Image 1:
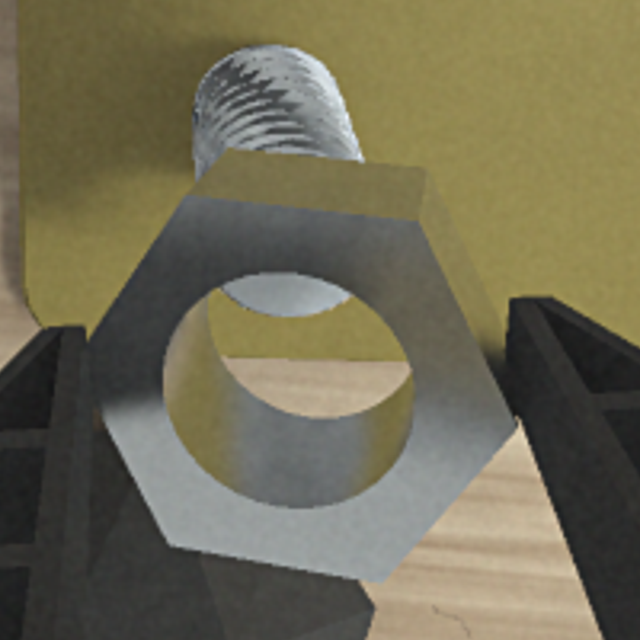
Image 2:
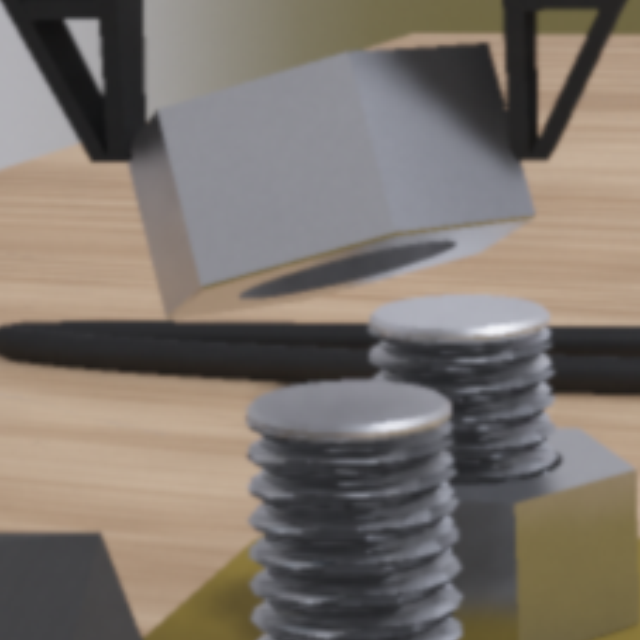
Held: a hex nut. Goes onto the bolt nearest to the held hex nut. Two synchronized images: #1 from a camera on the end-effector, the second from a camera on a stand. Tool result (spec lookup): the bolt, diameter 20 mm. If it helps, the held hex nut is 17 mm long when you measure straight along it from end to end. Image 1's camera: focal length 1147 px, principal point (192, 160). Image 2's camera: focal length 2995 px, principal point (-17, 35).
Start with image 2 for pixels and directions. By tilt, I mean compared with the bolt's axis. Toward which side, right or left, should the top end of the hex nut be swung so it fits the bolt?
right
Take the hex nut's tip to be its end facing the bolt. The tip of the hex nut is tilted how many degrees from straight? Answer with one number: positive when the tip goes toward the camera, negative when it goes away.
+17°
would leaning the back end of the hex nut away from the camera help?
no
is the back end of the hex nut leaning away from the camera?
yes
